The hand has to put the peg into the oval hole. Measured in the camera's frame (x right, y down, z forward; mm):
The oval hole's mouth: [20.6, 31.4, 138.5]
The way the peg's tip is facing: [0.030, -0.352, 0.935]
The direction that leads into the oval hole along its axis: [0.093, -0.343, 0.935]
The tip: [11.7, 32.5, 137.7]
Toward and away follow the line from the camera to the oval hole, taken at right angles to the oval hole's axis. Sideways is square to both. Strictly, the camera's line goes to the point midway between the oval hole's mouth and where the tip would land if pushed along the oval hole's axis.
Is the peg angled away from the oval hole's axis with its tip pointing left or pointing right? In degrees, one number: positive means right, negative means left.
-4
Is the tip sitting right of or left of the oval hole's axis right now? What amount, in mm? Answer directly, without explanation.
left, 9 mm
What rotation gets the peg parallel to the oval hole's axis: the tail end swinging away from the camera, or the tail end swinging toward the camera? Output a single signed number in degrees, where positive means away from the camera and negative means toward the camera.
-1
